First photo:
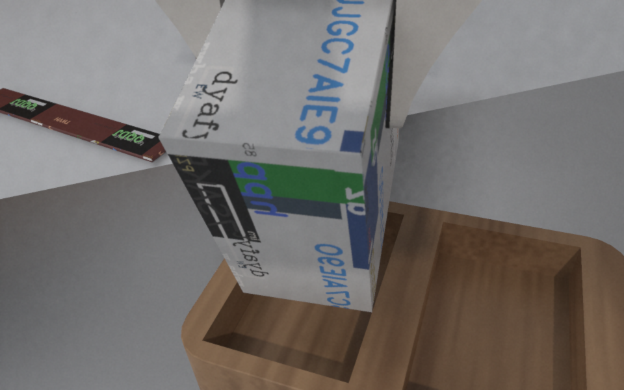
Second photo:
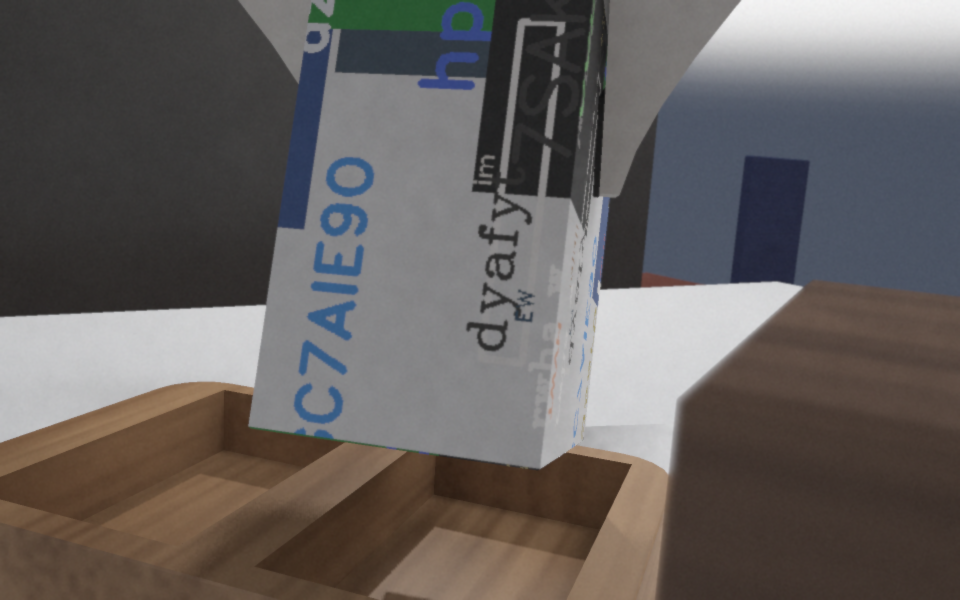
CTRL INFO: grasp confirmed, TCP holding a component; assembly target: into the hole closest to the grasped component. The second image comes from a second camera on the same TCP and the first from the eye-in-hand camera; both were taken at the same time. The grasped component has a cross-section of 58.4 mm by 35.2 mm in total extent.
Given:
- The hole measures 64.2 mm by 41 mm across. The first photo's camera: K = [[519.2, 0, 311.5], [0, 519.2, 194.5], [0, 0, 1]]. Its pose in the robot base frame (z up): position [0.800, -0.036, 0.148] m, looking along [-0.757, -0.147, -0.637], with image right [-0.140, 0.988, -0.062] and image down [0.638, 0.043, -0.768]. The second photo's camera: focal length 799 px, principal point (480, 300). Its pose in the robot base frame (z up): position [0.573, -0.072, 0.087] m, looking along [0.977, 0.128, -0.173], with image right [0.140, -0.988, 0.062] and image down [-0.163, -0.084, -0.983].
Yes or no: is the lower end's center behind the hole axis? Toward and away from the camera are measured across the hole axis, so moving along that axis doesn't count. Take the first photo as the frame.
Yes
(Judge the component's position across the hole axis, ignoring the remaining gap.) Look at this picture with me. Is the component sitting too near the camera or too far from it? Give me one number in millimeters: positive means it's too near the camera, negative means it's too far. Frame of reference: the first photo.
-9.4 mm
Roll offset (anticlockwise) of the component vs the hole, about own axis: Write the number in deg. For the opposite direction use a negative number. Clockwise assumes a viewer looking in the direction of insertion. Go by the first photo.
6
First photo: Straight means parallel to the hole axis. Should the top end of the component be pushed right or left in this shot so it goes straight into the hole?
Right.
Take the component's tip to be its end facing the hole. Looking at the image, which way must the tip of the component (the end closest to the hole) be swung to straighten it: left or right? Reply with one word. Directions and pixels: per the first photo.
left
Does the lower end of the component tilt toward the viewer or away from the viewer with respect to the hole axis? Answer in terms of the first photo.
Away
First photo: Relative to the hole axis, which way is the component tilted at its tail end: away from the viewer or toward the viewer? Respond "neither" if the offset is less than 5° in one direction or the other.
Toward
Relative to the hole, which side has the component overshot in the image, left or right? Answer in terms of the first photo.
Right
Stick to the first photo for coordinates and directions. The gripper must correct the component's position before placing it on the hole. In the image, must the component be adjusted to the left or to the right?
To the left
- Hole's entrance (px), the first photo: (313, 270)
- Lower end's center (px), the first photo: (327, 211)
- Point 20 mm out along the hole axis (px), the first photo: (309, 222)
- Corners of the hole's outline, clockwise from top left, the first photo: (290, 193), (404, 214), (348, 383), (202, 340)
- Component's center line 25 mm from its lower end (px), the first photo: (317, 158)
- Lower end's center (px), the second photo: (450, 436)
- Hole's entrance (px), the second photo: (476, 506)
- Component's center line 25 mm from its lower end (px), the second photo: (470, 272)
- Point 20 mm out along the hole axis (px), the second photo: (483, 389)
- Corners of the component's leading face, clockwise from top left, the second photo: (248, 428), (398, 416), (583, 441), (539, 471)
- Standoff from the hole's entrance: 1.53 cm
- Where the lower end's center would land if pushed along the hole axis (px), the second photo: (444, 531)
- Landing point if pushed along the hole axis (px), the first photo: (329, 247)
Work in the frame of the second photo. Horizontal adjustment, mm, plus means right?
4.8 mm
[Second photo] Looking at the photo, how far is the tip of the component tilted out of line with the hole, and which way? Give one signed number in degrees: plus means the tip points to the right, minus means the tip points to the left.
-3°
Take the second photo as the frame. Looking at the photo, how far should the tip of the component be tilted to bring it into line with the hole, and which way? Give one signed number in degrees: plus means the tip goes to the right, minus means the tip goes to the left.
3°
